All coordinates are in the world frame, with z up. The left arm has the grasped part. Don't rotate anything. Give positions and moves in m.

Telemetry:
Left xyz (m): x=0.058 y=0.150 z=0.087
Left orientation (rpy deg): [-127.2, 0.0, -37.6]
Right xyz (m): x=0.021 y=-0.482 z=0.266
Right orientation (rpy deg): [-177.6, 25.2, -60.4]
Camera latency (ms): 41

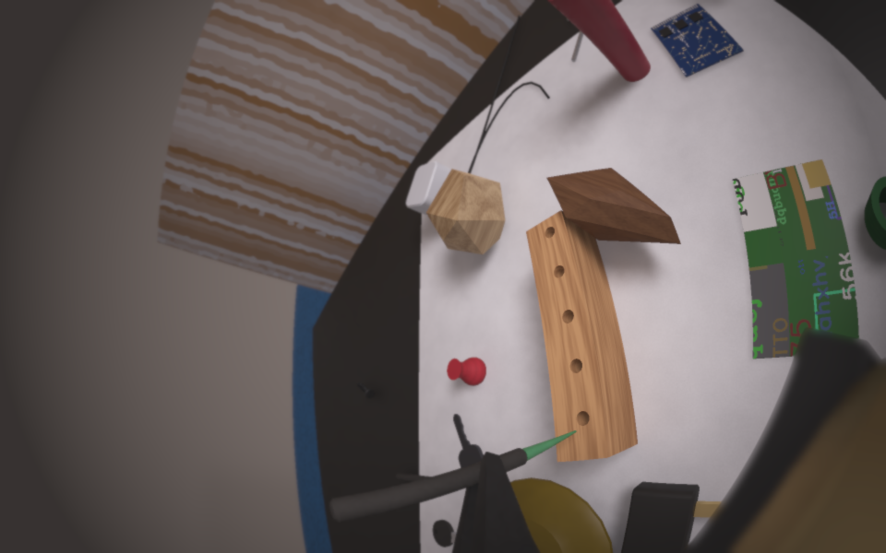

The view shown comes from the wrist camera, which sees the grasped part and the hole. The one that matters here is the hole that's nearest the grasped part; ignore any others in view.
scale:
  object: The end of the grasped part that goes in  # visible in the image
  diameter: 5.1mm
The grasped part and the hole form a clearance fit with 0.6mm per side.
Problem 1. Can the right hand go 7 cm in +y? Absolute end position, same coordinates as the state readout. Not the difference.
x=0.021 y=-0.412 z=0.266
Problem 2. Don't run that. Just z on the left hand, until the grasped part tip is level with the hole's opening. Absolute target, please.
x=0.058 y=0.150 z=0.086
